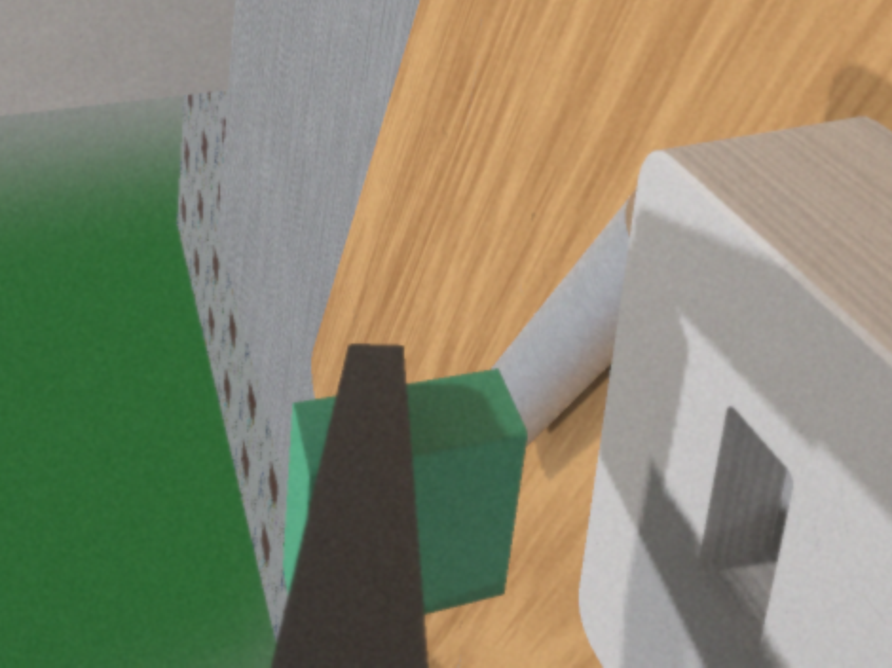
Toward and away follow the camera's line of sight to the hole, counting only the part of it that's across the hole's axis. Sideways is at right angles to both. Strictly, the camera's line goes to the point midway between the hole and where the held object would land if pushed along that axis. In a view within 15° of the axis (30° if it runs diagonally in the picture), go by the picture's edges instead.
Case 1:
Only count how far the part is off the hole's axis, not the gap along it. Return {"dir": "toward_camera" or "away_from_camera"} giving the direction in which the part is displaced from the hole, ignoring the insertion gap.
{"dir": "away_from_camera"}
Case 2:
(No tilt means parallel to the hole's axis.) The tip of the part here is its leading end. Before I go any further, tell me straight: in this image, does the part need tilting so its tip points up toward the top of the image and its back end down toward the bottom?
Yes
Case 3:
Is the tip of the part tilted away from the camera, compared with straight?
No
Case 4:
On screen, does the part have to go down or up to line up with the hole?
Down
